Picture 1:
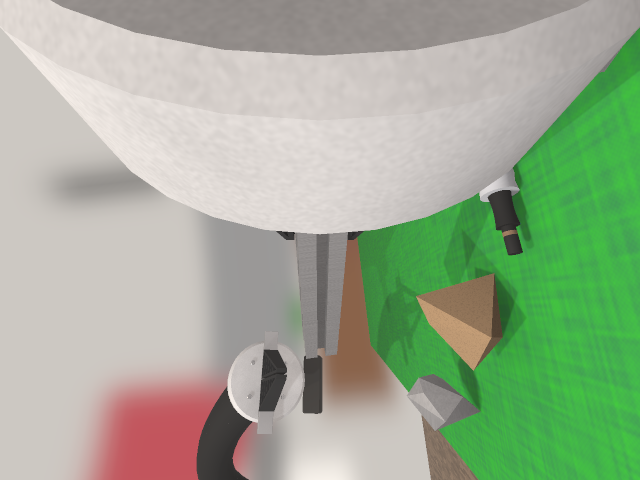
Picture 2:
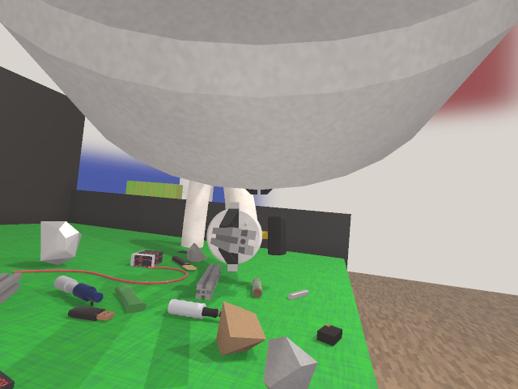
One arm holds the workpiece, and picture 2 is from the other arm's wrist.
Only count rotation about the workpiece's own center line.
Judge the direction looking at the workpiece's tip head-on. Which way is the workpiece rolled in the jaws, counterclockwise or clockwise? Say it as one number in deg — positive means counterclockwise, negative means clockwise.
-9
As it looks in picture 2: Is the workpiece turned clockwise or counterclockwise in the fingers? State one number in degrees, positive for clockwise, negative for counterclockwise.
9
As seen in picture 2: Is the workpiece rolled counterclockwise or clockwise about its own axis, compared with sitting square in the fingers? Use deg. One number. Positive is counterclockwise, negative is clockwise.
-9
